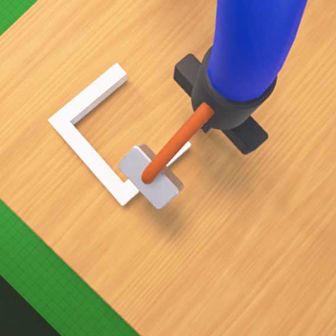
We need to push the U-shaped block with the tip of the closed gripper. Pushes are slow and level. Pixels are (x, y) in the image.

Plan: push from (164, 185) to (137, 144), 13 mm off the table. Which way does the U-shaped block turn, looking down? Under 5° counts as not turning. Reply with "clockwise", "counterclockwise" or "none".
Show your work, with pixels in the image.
In the image, it goes mostly up.
The center of mass is at (111, 141).
The push's line passes right of the center of mass.
Pushing up, right of the center of mass, turns it counterclockwise.
Answer: counterclockwise
